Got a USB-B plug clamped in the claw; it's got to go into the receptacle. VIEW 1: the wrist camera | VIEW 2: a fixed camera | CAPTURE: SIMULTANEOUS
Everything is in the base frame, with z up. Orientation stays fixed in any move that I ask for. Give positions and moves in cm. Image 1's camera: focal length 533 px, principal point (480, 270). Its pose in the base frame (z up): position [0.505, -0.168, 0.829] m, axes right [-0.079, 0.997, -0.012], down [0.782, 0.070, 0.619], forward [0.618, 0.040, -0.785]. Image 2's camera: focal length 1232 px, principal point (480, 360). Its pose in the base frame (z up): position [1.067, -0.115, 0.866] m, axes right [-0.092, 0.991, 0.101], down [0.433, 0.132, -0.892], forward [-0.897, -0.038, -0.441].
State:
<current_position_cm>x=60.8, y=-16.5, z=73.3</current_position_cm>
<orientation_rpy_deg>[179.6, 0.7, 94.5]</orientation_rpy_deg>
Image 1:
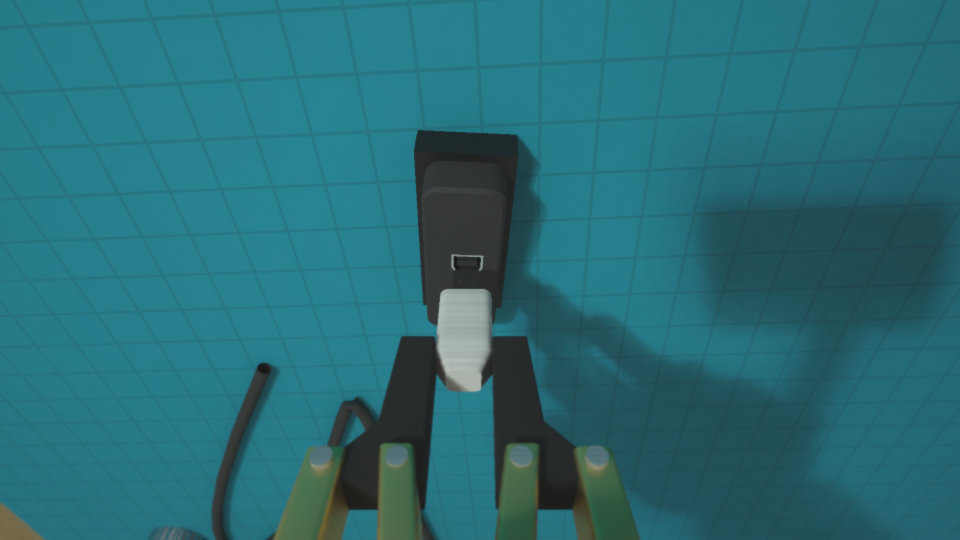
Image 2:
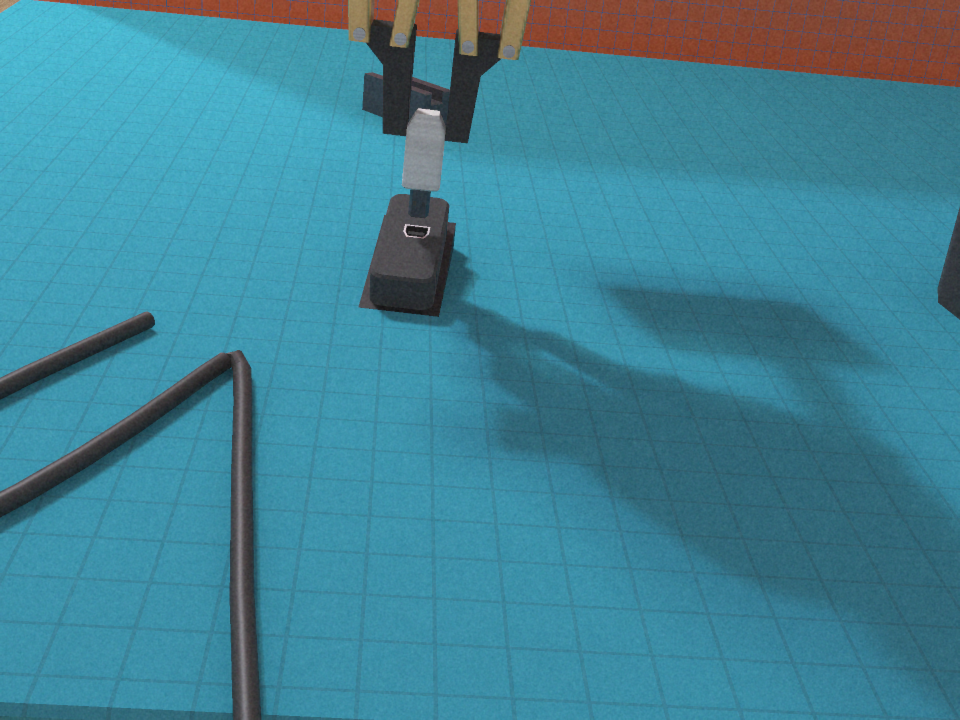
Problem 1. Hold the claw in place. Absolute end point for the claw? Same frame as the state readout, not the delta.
x=60.8, y=-16.5, z=73.3
